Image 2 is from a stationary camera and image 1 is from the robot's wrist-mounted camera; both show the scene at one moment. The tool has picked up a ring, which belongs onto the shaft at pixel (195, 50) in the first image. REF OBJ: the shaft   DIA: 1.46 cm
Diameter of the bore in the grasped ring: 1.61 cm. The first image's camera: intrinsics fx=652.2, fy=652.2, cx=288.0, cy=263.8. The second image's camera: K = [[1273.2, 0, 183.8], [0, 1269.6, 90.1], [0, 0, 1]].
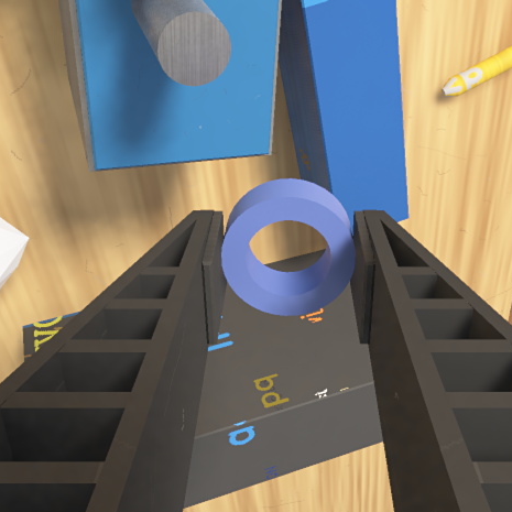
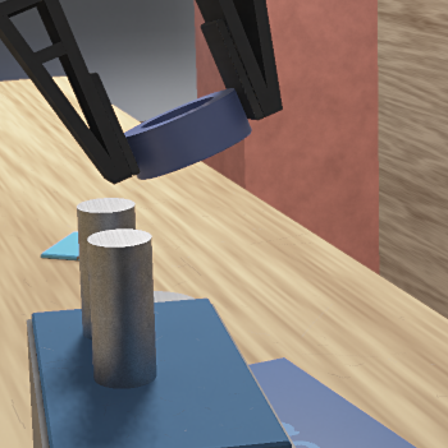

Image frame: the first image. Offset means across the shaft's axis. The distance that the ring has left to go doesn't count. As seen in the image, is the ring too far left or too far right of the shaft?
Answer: Too far right

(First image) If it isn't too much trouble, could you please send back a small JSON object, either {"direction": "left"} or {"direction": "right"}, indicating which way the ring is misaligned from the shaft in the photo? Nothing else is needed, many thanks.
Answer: {"direction": "right"}

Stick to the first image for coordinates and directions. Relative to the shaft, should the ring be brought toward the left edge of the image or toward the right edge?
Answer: It should be brought toward the left edge.

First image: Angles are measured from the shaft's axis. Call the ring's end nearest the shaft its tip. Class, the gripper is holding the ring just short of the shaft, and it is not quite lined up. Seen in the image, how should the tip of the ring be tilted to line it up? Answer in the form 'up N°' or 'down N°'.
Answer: up 9°

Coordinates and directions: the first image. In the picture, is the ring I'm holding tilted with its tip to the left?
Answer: No

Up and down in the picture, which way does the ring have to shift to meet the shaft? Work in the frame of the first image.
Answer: Up
